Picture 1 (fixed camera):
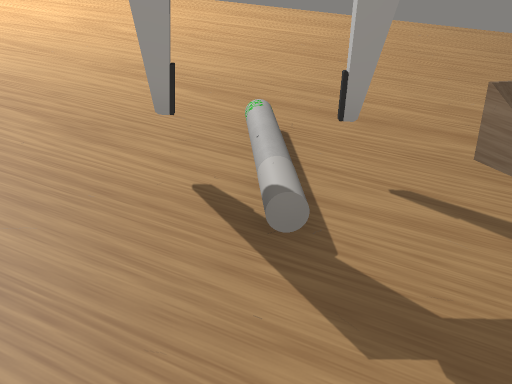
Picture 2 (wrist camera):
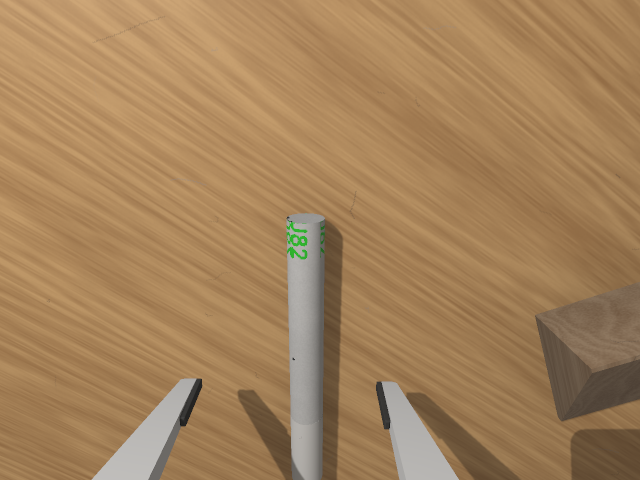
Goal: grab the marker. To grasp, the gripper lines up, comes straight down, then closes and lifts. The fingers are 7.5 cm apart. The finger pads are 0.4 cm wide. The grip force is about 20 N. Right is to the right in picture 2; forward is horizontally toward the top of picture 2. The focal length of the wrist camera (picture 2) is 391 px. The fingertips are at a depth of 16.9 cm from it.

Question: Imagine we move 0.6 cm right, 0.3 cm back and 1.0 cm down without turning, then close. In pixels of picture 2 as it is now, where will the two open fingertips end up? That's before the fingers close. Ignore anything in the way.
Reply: (222, 372) and (386, 374)

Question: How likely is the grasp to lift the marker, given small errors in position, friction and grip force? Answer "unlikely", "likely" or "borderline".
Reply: unlikely
